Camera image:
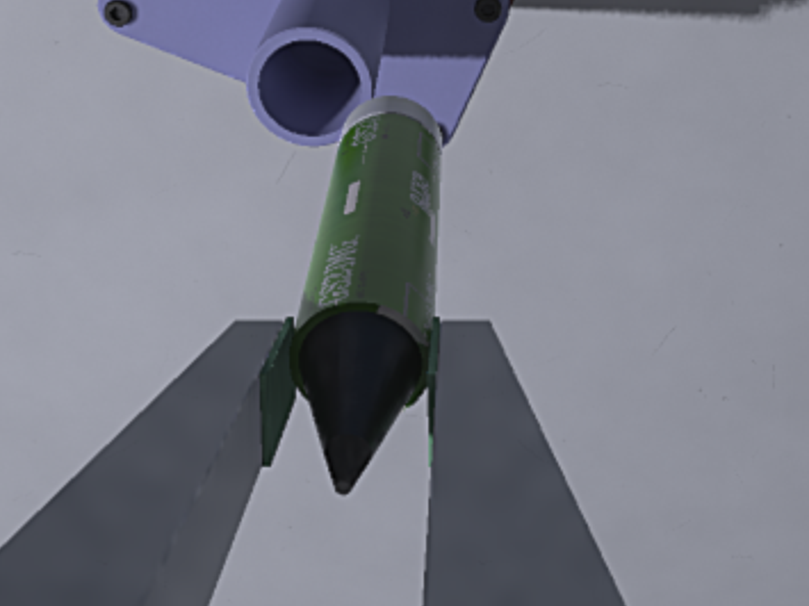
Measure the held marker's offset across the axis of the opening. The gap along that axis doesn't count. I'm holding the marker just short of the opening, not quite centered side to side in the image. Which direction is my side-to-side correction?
Leftward.
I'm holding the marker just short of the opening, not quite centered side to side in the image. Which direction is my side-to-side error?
Rightward.
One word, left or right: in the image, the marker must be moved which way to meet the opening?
left
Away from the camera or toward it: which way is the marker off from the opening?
away
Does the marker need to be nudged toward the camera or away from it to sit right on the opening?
Toward it
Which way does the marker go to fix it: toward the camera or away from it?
Toward the camera, 3.8 mm.
